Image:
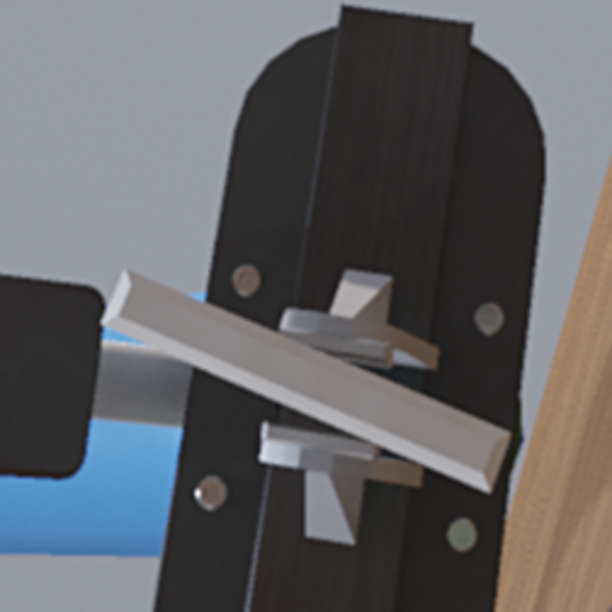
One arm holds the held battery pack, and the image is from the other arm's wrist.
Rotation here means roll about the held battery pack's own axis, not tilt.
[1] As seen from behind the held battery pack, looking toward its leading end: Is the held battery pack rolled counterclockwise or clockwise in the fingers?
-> Counterclockwise

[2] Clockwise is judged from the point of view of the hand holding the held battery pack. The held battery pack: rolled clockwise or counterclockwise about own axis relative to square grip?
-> Counterclockwise
